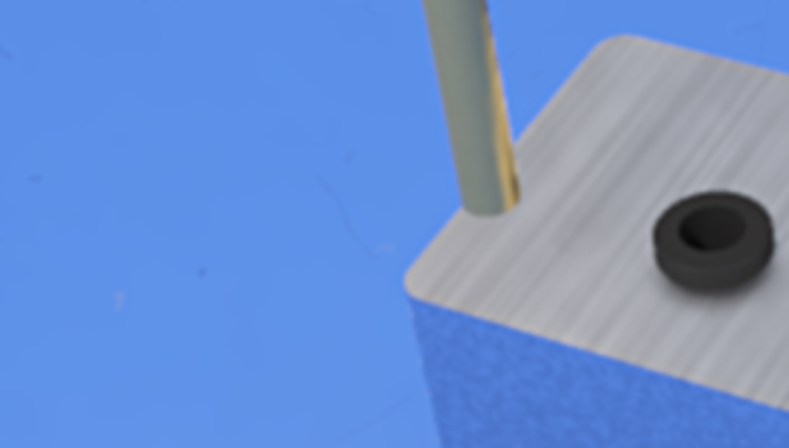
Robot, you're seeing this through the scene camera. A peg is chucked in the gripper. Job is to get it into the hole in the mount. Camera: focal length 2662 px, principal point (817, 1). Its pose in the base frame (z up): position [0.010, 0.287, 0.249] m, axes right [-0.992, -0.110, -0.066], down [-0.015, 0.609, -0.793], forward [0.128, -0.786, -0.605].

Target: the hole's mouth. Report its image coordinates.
(712, 228)

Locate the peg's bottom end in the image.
(491, 196)

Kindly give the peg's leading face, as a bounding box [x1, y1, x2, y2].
[460, 176, 521, 217]

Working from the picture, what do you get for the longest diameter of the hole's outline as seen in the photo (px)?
68

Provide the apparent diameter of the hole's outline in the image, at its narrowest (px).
46

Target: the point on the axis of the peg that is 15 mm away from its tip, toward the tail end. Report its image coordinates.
(471, 90)

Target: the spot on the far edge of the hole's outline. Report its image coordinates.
(707, 206)

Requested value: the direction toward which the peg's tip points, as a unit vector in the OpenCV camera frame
[0.07, 0.79, 0.61]

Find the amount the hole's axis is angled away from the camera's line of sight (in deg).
48

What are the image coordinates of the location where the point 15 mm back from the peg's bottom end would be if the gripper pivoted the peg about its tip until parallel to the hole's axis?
(471, 90)

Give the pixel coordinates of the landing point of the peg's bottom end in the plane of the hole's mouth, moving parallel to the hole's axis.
(510, 300)

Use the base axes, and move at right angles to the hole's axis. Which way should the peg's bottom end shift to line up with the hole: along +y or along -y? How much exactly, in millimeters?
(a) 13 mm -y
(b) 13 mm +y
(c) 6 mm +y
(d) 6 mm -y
a

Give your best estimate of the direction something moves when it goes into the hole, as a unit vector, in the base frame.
[0.00, 0.00, -1.00]

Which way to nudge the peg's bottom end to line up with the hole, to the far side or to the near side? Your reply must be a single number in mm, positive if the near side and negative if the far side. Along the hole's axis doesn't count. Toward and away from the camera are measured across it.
-7

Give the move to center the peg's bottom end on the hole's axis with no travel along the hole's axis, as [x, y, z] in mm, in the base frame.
[-21.3, -12.8, 0.0]
